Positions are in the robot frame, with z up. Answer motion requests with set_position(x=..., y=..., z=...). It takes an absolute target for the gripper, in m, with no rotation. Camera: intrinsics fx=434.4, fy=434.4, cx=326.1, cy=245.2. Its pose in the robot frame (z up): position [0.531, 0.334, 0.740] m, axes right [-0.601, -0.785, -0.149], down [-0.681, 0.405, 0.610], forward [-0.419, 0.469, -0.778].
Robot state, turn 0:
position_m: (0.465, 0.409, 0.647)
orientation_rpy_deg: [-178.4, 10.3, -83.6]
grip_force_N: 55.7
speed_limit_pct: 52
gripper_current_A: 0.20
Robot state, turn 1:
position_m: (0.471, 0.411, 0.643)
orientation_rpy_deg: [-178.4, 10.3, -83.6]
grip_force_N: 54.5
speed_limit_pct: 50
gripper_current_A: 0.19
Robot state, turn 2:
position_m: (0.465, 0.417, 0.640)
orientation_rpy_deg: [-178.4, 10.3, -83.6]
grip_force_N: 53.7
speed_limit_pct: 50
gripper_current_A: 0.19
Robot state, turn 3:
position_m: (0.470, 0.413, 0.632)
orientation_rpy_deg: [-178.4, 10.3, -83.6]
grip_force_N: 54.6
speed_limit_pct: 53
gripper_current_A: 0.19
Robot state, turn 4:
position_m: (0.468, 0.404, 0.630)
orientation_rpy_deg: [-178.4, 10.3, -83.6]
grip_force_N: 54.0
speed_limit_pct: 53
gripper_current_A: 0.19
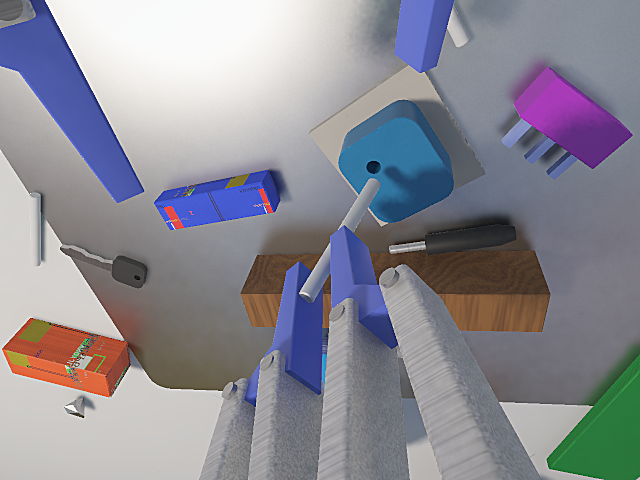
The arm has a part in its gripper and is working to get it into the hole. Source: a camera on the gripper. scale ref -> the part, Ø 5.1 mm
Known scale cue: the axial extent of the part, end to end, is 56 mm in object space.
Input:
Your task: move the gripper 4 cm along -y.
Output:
set_position(x=0.468, y=0.364, z=0.630)
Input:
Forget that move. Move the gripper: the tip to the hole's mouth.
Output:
set_position(x=0.470, y=0.404, z=0.620)
